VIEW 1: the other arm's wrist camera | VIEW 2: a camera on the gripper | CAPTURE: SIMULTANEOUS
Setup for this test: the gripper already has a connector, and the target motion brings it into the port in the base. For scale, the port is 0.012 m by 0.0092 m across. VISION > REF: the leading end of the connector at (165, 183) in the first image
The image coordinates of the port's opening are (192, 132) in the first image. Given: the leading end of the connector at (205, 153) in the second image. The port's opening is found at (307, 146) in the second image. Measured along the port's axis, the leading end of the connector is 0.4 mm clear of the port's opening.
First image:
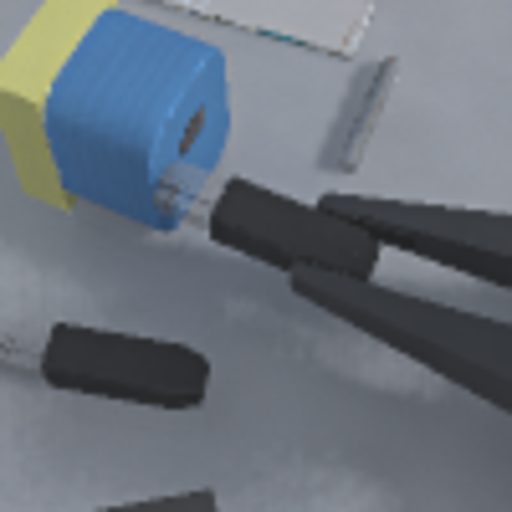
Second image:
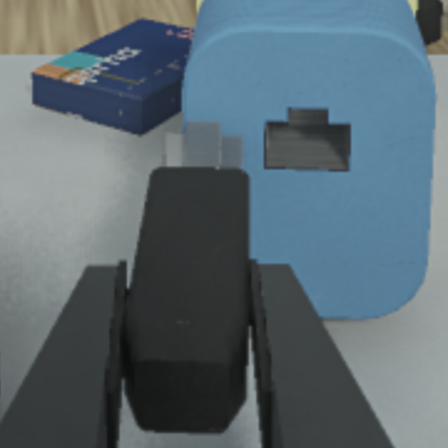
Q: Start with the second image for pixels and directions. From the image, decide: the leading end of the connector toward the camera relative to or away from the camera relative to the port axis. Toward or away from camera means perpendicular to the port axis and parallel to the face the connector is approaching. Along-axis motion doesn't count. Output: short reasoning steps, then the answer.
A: The second image: tip at (205, 153), port at (307, 146)
The first image: tip at (165, 183), port at (192, 132)
Let g be the gap along the axis, d the offset away from the second image's camera, and s the offset to the right in the second image
s ≈ -15.1 mm
In the second image it looks 0.9 mm out along the axis: 0.43 g + 0.9 d + 0.09 s = 0.9
In the first image it looks -1.5 mm out along the axis: 0.95 g + 0.27 d + 0.16 s = -1.5
Solving: g = 0.3 mm, d = 2.4 mm
Answer: Away
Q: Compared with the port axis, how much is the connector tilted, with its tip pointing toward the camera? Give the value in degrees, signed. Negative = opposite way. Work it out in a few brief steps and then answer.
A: If it were straight, the connector would be seen about 26° from end-on
It's seen about 28° from end-on
Its tail end leans 28 - 26 = 2° away from the camera, so its tip points toward the camera
Answer: 2
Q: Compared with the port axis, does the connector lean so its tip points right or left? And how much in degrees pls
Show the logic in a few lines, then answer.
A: Tip at (205, 153)
50 mm back along its center line: (184, 373)
If it were straight, that would be at (173, 357)
The difference has a component of 11.7 px right
At about 9.25 px/mm, that's 11.7 / 9.25 = 1.3 mm
Its tail end leans asin(1.3 / 50) = 1° that way, so its tip points left
Answer: 1° left
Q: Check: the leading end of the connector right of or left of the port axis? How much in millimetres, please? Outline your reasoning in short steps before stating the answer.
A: Tip at (205, 153), port at (307, 146)
Gap along the axis ≈ 0.4 mm
Pushed straight in, it lands at (205, 152)
Its miss has a component of 101.5 px left
Scale that way ≈ 6.74 px/mm
Offset = 101.5 / 6.74 = 15.1 mm
Answer: 15.1 mm left
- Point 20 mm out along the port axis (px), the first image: (265, 161)
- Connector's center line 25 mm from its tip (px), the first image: (259, 222)
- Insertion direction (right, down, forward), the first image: [-0.90, -0.37, 0.24]
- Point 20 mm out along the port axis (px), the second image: (309, 212)
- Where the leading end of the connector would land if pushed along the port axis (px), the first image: (163, 183)
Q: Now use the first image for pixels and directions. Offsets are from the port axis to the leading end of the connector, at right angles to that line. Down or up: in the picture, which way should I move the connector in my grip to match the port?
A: up
